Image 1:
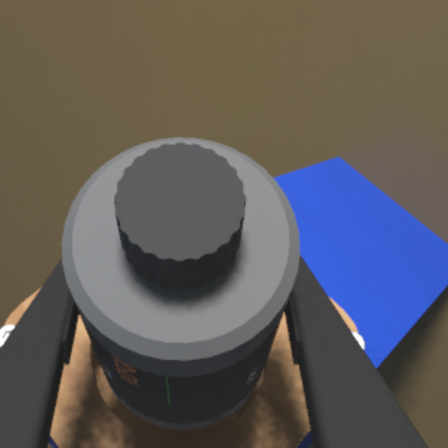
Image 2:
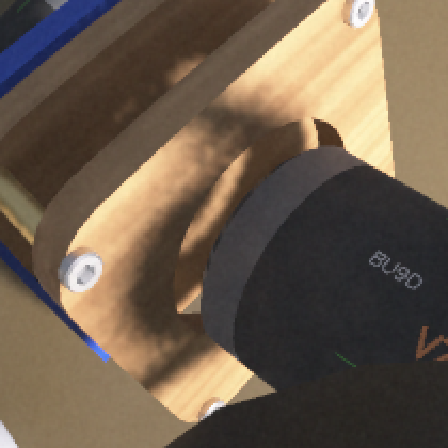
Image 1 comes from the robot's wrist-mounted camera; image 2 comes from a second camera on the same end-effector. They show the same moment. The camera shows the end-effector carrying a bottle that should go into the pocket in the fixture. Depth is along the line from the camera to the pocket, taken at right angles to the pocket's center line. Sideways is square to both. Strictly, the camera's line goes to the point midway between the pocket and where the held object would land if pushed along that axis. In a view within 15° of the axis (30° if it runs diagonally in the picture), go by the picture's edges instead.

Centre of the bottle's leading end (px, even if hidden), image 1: (183, 340)
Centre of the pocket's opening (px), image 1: (179, 343)
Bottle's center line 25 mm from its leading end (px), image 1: (182, 304)
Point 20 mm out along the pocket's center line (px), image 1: (178, 317)
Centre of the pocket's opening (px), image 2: (267, 231)
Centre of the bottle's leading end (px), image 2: (277, 244)
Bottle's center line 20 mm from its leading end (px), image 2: (369, 306)
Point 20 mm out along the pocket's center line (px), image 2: (358, 292)
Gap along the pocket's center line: 2.7 mm
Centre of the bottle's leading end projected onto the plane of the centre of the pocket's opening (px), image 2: (266, 236)
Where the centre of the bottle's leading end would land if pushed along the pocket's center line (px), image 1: (183, 343)
